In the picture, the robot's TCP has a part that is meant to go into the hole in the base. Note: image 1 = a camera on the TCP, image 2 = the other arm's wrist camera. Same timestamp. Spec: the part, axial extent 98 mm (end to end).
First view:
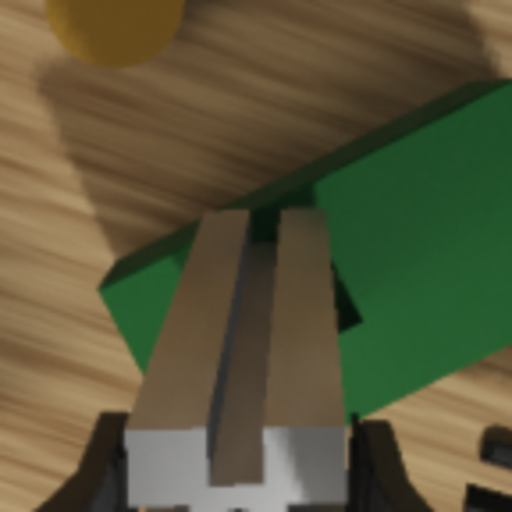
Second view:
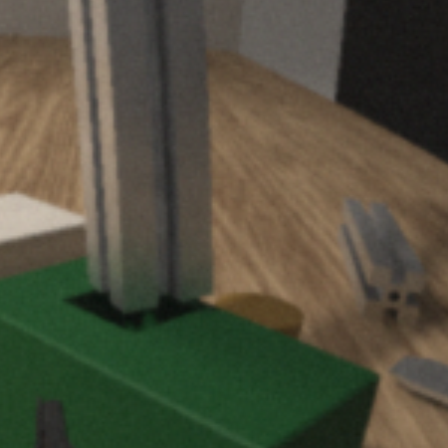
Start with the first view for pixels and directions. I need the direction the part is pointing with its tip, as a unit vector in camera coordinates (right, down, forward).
[0.02, -0.24, 0.97]

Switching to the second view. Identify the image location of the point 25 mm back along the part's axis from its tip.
(144, 173)

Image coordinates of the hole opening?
(130, 304)

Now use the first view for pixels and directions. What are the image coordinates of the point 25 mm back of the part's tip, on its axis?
(262, 309)

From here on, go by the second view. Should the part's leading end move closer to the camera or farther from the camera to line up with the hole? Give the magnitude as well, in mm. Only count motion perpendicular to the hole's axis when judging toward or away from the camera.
4.6 mm closer

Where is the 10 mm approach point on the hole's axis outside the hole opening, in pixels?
(135, 259)

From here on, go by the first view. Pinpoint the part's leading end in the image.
(267, 267)

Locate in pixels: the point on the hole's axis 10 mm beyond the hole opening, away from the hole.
(285, 305)

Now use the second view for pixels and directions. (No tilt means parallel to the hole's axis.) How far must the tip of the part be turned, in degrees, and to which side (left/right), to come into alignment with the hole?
7.7 degrees, left

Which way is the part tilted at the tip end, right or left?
Right

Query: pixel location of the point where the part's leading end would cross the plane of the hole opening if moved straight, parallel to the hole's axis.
(148, 298)

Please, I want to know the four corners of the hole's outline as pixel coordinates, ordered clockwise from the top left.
(61, 299), (127, 279), (199, 309), (134, 334)

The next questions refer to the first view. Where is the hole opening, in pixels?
(282, 296)

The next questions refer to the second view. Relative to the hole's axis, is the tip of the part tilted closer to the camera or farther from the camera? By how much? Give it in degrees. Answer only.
0.5° closer

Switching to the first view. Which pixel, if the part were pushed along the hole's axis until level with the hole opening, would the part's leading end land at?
(266, 266)

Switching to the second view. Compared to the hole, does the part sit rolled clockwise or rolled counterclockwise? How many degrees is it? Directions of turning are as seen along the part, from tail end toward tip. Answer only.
24.9° clockwise

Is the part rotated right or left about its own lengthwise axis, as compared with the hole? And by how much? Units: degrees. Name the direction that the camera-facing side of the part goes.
24.9° left

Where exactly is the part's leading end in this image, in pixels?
(149, 288)
